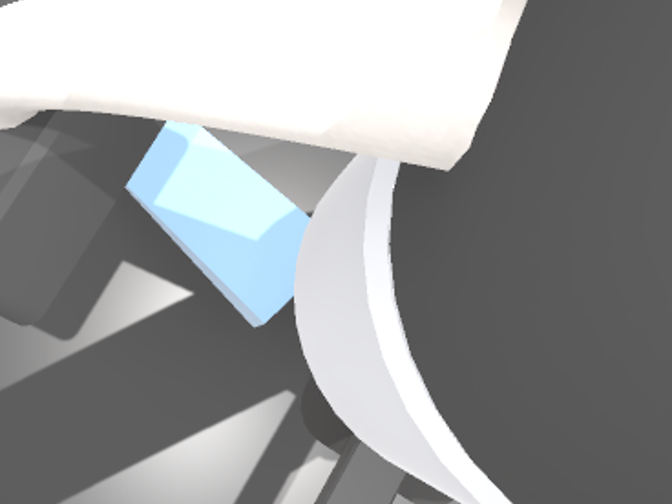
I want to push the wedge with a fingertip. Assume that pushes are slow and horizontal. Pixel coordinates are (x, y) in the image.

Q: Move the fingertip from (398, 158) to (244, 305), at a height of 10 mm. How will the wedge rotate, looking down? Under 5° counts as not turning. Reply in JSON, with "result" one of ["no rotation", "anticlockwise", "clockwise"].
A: {"result": "clockwise"}
